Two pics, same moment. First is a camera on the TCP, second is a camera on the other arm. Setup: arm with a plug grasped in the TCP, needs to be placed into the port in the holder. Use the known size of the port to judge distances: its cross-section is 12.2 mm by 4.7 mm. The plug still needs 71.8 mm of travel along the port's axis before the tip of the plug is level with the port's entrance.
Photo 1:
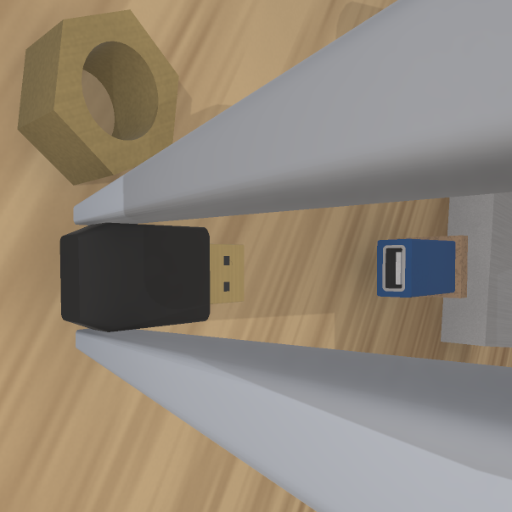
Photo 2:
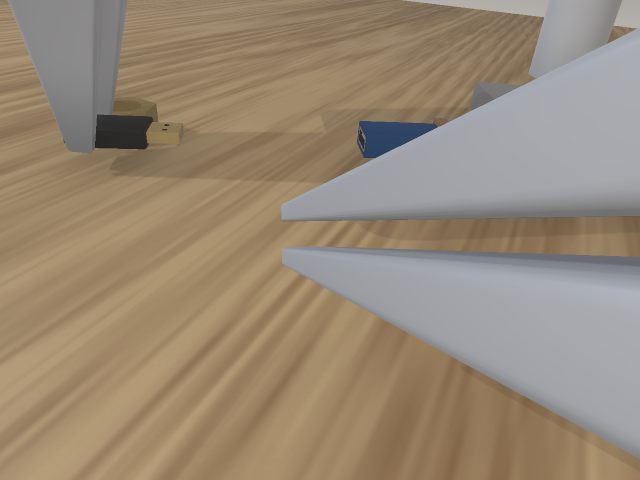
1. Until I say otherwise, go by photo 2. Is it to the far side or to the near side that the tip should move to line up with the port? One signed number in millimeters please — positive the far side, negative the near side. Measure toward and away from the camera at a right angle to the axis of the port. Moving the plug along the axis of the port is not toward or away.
0.0
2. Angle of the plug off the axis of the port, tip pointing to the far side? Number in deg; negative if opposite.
0
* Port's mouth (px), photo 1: (393,268)
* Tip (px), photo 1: (236,273)
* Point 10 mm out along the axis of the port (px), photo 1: (377,268)
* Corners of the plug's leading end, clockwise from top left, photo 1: (228,245), (244,244), (244,301), (228,300)
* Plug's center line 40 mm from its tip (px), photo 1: (76,278)
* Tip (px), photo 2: (181,133)
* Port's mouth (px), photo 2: (361,138)
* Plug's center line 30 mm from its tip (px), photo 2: (100,131)
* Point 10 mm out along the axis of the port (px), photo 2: (337,138)
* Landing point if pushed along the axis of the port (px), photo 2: (361,139)
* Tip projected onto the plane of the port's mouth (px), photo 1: (393,268)
